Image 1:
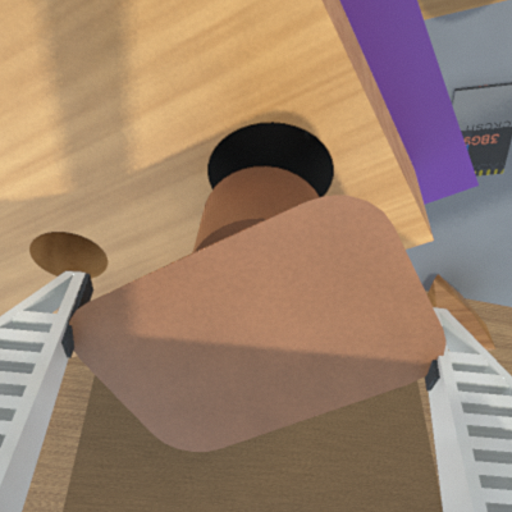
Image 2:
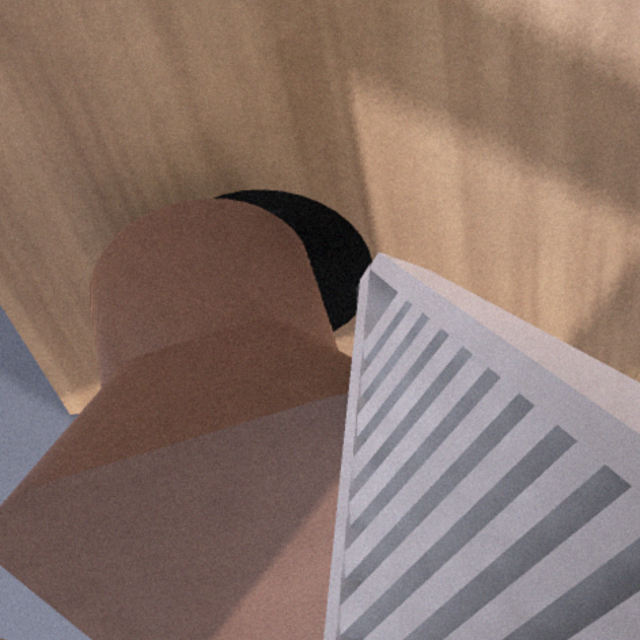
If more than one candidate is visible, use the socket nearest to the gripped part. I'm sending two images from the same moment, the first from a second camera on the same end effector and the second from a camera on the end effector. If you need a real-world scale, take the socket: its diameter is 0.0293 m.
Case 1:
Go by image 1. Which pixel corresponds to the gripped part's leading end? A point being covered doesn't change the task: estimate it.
(264, 220)
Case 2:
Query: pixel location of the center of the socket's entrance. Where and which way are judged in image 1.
(270, 174)
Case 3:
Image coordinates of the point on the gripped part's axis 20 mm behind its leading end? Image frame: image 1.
(261, 268)
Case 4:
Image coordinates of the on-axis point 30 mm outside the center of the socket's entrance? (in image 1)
(271, 277)
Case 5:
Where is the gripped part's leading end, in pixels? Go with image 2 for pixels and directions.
(199, 278)
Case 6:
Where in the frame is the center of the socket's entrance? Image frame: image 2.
(267, 274)
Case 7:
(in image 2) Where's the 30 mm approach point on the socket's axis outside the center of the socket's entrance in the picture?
(248, 451)
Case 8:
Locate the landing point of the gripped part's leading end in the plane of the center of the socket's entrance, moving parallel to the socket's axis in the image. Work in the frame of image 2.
(204, 249)
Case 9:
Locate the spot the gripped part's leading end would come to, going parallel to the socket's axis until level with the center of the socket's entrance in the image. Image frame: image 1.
(264, 203)
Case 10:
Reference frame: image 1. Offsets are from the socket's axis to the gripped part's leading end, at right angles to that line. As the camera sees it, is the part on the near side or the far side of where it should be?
the far side
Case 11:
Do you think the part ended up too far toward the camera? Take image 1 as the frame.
No
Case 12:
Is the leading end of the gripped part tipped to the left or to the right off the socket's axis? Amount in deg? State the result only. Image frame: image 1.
1° right
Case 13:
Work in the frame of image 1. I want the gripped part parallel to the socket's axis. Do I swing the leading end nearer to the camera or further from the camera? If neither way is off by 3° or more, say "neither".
Nearer
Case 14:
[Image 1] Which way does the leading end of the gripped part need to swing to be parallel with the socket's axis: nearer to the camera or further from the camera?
Nearer
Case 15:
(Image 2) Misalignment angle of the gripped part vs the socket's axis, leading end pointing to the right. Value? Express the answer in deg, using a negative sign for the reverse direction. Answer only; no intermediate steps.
-17
